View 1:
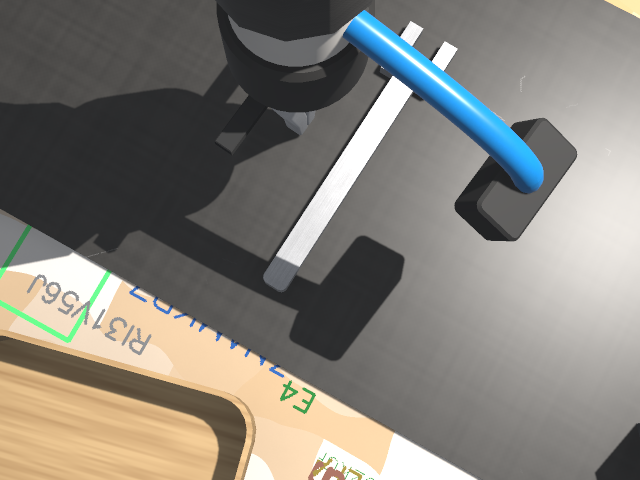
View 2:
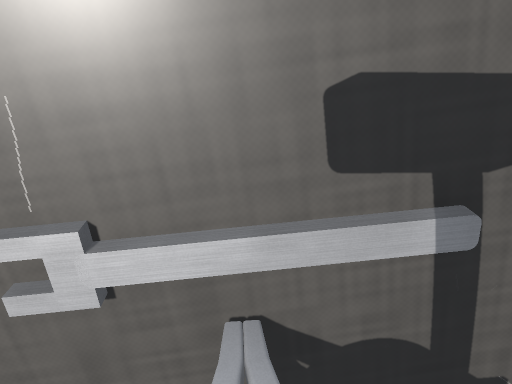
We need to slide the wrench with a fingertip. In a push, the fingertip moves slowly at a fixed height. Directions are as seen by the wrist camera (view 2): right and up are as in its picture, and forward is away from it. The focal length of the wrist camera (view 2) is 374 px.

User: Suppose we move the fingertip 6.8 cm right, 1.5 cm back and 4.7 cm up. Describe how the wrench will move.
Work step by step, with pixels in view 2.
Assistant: The push goes from (243, 331) to (423, 222).
In view 2, it goes mostly right.
The center of mass is at (218, 252).
The push's line passes below the center of mass.
Pushing right, below the center of mass, turns it counterclockwise.
Answer: It slides, and turns counterclockwise by about 10° (seen from above).
